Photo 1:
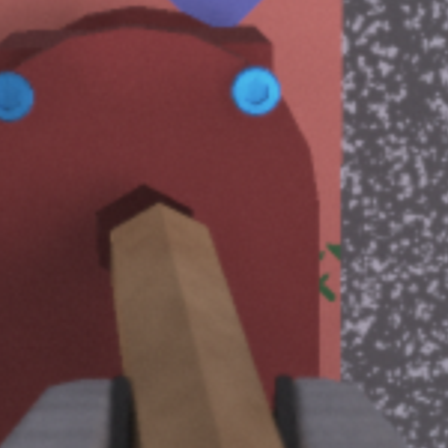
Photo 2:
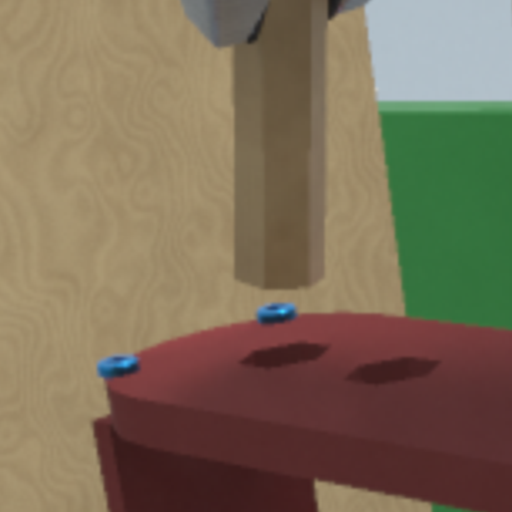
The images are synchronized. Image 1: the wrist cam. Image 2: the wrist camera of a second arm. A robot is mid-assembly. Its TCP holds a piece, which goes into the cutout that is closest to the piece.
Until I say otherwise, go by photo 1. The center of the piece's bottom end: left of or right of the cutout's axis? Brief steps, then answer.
Tip at [159, 254], cutout at [145, 237]
Gap along the axis ≈ 7.2 mm
Pushed straight in, it lands at [158, 231]
Its miss has a component of 13.6 px right
Scale that way ≈ 11.53 px/mm
Offset = 13.6 / 11.53 = 1.2 mm
Final answer: right
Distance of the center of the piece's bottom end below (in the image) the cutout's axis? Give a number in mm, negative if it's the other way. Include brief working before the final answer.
Tip at [159, 254], cutout at [145, 237]
Gap along the axis ≈ 7.2 mm
Pushed straight in, it lands at [158, 231]
Its miss has a component of 5.3 px up in the image
Scale that way ≈ 11.16 px/mm
Offset = 5.3 / 11.16 = 0.5 mm
Final answer: -0.5
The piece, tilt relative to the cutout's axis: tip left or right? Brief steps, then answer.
Tip at [159, 254]
20 mm back along its center line: [187, 376]
If it were straight, that would be at [161, 337]
The difference has a component of 26.0 px right
At about 15.42 px/mm, that's 26.0 / 15.42 = 1.7 mm
Its tail end leans asin(1.7 / 20) = 5° that way, so its tip points left
Final answer: left
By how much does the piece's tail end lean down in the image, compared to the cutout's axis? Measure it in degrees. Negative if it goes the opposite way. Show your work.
Tip at [159, 254]
20 mm back along its center line: [187, 376]
If it were straight, that would be at [161, 337]
The difference has a component of 40.4 px down in the image
At about 14.63 px/mm, that's 40.4 / 14.63 = 2.8 mm
Its tail end leans asin(2.8 / 20) = 8° that way, so its tip points up in the image
Final answer: +8
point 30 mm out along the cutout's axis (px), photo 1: [142, 360]
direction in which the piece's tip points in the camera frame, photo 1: [-0.13, -0.33, 0.94]
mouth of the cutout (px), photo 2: [284, 354]
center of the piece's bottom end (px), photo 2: [279, 278]
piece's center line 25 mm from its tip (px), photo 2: [280, 12]
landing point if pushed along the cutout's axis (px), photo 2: [291, 351]
